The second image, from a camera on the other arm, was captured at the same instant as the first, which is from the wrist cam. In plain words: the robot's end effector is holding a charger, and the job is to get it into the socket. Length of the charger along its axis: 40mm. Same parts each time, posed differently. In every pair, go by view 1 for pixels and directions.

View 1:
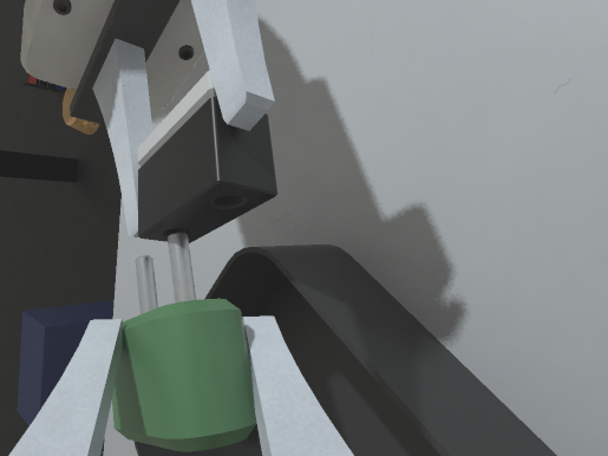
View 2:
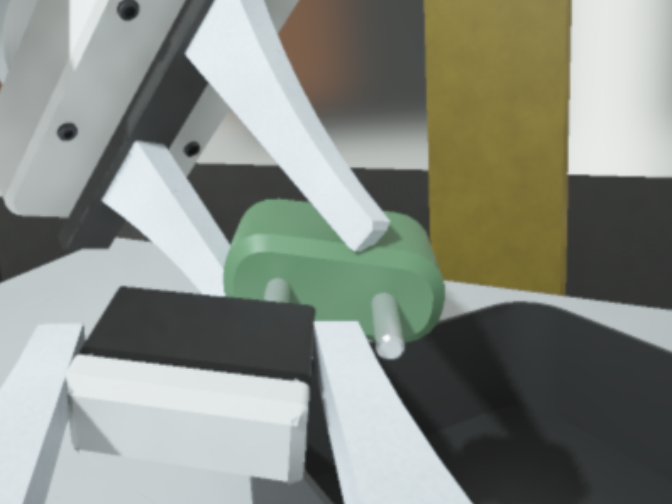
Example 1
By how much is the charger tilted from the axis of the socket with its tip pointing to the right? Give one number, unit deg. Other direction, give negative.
-5
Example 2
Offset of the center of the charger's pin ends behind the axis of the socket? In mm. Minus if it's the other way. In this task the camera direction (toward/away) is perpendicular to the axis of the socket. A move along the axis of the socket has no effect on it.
16
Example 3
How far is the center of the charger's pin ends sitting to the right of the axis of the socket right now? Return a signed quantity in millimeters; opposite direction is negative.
-9
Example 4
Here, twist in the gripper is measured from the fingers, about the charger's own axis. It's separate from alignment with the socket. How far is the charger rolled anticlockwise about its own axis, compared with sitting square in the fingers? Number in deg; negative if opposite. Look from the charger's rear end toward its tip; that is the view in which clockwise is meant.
-28
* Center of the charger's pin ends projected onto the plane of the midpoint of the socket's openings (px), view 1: [159, 245]
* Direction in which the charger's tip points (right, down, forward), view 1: [-0.13, -0.94, 0.30]

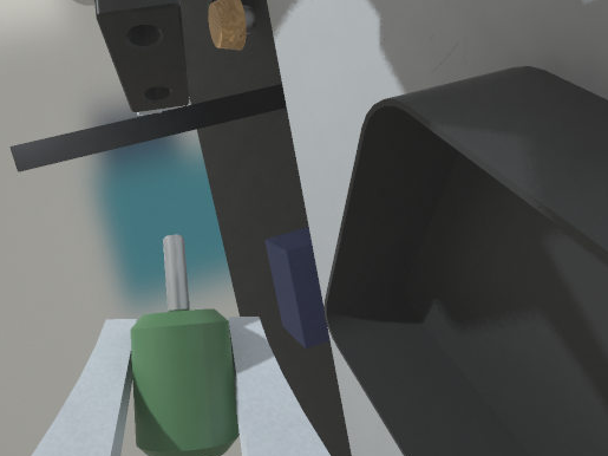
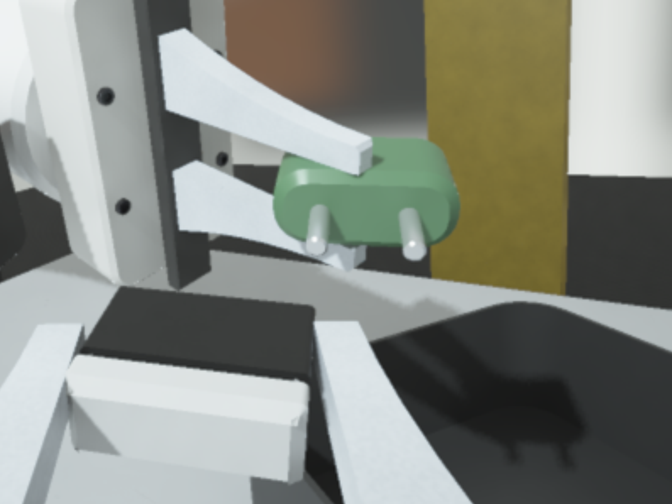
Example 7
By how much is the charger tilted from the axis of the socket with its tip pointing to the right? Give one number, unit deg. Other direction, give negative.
3
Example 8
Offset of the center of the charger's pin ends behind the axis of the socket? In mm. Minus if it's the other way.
25
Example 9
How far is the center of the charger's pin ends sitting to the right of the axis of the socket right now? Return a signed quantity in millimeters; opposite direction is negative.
1
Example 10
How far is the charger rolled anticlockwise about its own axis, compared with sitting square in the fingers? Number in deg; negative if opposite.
0
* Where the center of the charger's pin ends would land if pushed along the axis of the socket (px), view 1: [160, 127]
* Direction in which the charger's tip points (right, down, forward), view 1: [-0.08, -0.97, 0.23]

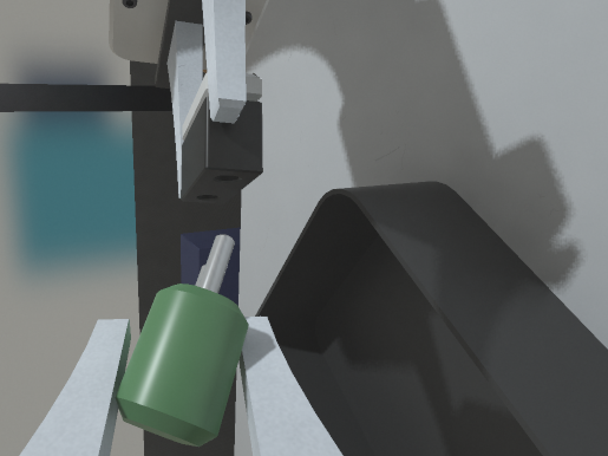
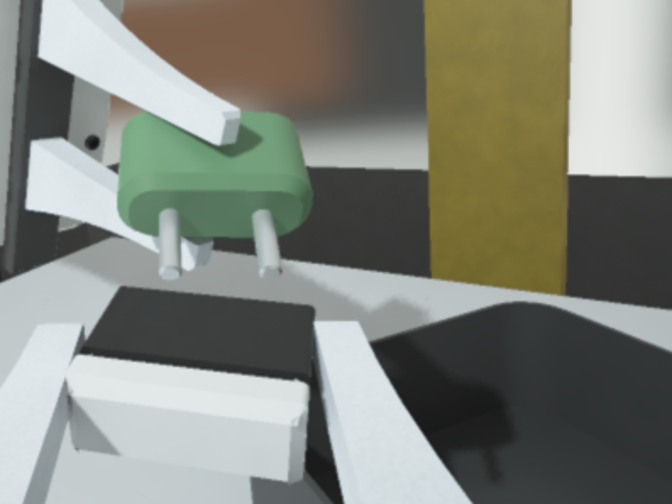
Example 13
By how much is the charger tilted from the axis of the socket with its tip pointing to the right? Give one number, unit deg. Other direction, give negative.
17
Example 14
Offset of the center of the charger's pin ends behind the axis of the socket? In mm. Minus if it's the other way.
-2
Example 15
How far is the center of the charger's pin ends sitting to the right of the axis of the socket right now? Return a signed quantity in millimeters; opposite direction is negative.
0
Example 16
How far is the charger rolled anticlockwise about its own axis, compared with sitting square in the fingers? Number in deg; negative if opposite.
-9
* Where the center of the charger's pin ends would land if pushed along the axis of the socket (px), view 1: [218, 187]
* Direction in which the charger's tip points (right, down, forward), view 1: [0.32, -0.83, 0.46]

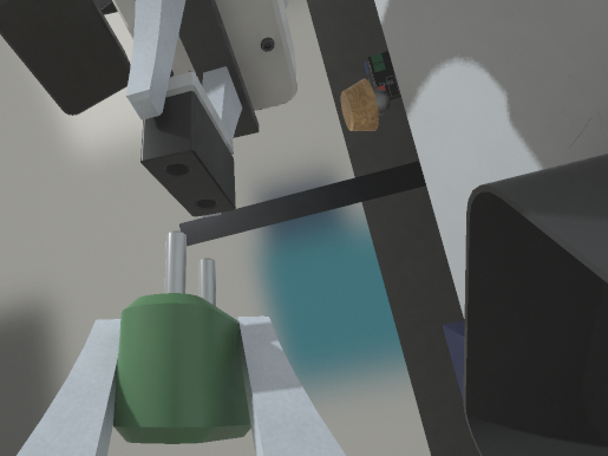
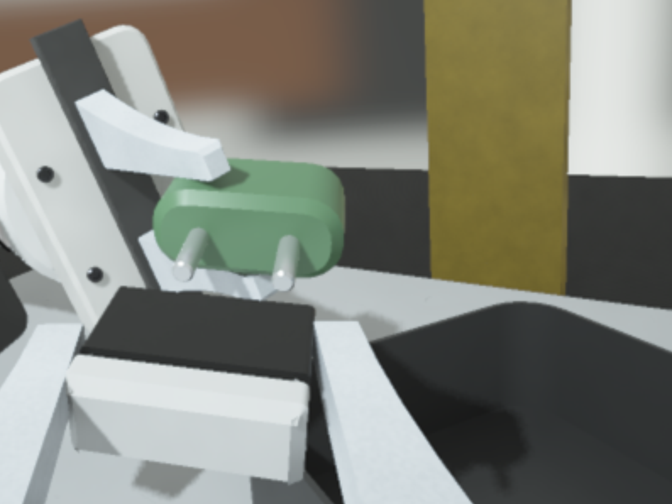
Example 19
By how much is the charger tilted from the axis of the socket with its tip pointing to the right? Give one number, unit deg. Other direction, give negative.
0
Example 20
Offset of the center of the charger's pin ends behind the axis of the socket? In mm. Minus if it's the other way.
0
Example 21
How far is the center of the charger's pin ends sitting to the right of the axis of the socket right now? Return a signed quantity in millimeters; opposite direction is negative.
0
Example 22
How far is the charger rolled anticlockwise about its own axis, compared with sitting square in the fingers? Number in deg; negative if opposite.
22
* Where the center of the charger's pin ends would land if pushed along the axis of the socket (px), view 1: [193, 189]
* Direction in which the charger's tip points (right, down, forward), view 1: [0.00, -0.91, 0.41]
